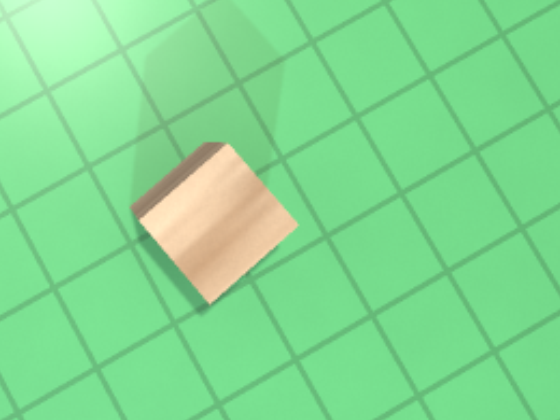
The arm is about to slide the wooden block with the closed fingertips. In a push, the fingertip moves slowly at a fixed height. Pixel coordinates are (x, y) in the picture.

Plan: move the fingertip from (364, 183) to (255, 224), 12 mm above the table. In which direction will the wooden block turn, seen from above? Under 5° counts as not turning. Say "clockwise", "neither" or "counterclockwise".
clockwise

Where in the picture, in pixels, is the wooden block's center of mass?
(206, 215)
